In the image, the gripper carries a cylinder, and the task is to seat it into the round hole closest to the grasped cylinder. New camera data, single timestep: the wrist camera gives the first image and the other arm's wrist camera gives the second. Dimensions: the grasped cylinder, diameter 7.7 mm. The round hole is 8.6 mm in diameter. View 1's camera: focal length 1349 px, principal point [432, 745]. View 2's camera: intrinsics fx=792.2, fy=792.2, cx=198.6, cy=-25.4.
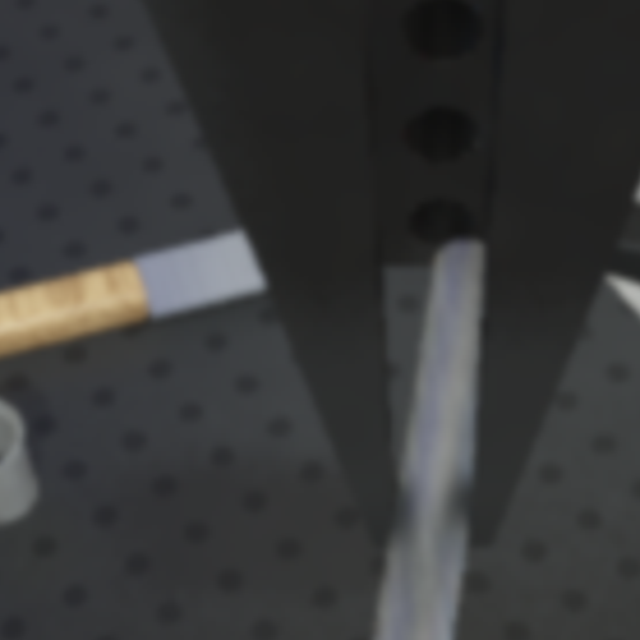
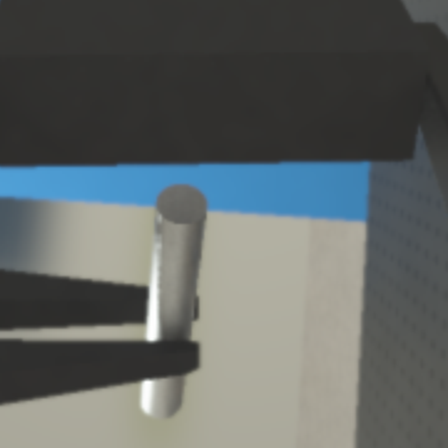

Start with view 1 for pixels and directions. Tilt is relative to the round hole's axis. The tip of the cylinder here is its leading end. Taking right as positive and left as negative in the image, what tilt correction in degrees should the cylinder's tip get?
-7°

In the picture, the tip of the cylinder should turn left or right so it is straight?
left

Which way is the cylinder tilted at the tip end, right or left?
Right

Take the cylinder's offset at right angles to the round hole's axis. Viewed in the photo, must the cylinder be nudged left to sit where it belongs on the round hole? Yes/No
Yes

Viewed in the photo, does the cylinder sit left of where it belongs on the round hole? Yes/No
No

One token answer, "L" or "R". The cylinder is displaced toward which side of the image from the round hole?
R

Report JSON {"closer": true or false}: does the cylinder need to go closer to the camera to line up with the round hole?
{"closer": false}

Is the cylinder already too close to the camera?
Yes

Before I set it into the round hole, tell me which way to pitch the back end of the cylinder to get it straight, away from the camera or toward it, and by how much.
Away from the camera by 4°
